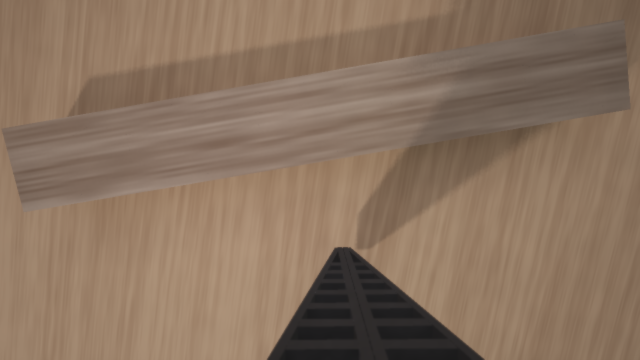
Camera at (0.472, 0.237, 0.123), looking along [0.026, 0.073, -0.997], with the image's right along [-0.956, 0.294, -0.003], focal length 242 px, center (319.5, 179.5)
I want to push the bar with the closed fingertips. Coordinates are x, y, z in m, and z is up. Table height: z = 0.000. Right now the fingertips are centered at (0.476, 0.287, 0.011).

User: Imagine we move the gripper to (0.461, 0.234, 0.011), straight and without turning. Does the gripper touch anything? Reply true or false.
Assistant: true

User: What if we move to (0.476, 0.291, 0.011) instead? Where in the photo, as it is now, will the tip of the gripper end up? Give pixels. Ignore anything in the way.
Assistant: (345, 272)

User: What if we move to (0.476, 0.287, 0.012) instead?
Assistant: (342, 264)

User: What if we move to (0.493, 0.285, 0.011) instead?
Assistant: (308, 270)

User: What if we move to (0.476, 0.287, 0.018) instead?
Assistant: (343, 270)
